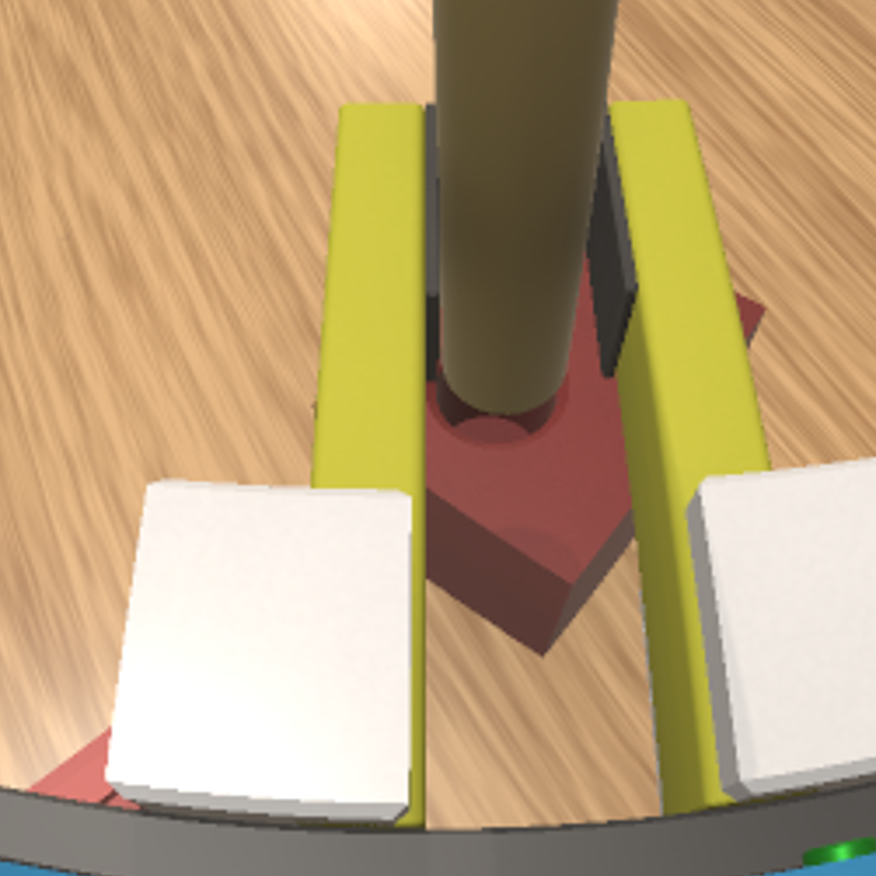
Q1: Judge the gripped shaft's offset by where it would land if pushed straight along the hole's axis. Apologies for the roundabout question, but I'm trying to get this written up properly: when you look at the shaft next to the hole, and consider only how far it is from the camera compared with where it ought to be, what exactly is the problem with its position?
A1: It's too close to the camera
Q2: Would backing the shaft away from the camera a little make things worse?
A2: No
